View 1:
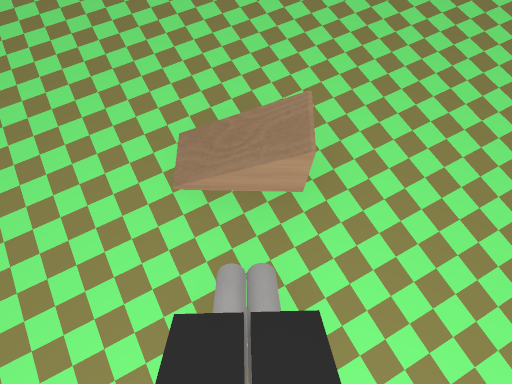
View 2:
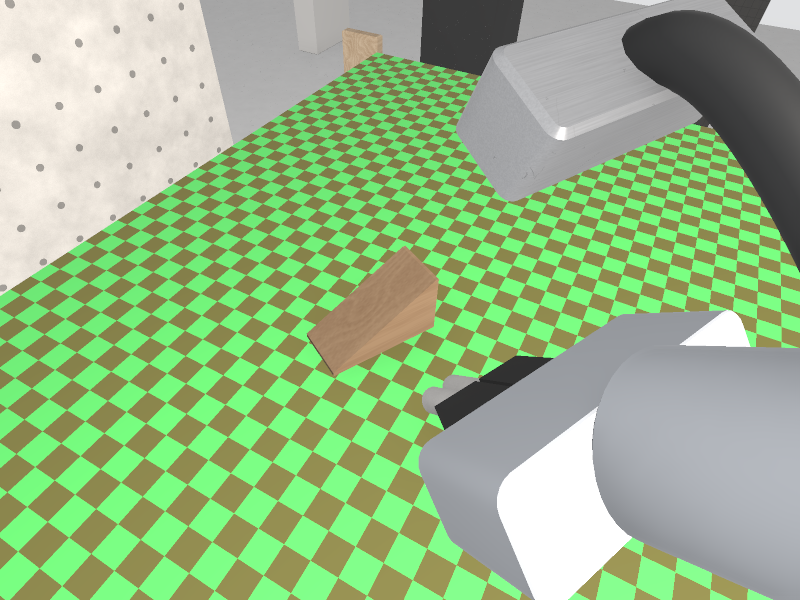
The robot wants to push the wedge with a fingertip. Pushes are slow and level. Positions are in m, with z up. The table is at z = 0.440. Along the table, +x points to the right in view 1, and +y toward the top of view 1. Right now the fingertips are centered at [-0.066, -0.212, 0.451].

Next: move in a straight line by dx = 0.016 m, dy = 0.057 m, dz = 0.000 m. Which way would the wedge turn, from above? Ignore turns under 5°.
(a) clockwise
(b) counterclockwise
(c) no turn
b
